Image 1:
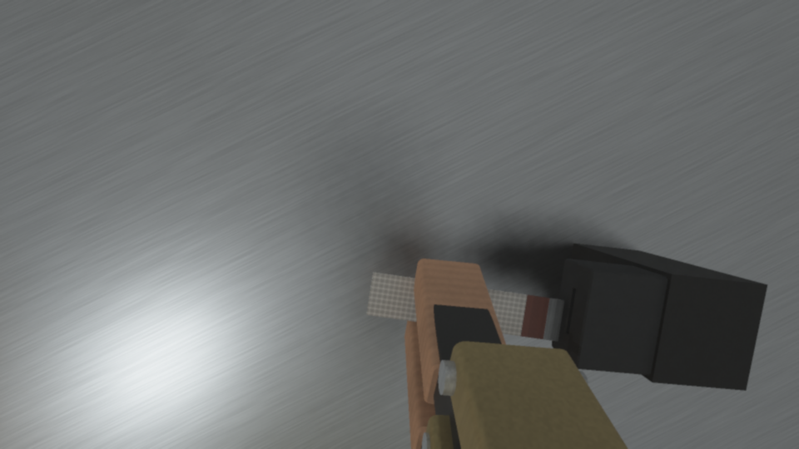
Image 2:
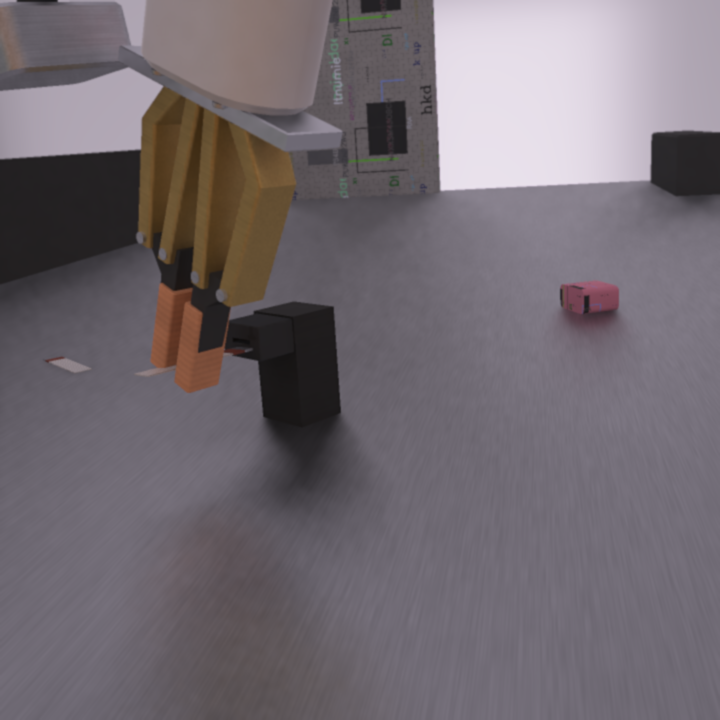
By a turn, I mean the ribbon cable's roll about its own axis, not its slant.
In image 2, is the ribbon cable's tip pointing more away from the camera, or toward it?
away
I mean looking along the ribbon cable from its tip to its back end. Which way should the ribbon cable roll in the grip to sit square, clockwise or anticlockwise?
anticlockwise
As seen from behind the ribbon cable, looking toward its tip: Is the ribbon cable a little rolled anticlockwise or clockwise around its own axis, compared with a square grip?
anticlockwise
